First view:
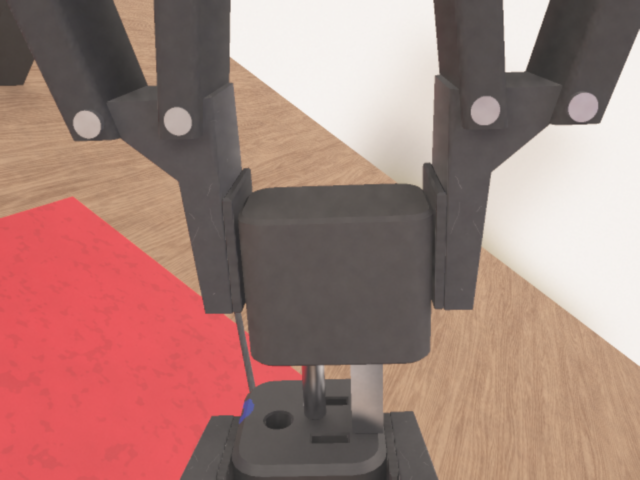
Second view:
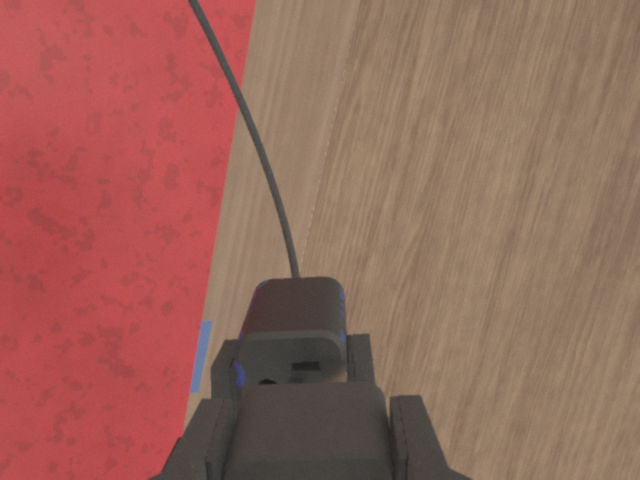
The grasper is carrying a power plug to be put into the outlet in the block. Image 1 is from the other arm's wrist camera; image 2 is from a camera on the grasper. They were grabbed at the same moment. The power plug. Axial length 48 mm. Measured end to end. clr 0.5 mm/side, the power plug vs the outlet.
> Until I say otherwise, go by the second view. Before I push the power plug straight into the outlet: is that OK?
No. Shift the power plug 0.0076 m left and 0.0025 m away from the camera. Then guide it straight in.
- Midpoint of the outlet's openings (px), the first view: (305, 419)
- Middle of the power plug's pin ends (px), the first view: (342, 414)
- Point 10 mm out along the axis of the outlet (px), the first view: (303, 379)
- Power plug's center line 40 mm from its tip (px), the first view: (336, 240)
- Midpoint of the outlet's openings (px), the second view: (288, 388)
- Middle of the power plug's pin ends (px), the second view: (316, 383)
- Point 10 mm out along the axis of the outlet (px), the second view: (285, 407)
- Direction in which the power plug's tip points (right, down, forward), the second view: [0.03, -0.29, 0.96]
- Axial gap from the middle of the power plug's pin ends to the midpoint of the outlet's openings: 0.0001 m
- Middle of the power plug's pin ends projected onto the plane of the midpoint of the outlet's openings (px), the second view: (316, 383)
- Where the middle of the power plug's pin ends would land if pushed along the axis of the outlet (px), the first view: (342, 414)
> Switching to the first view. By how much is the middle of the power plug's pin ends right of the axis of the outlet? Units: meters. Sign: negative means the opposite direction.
0.0079
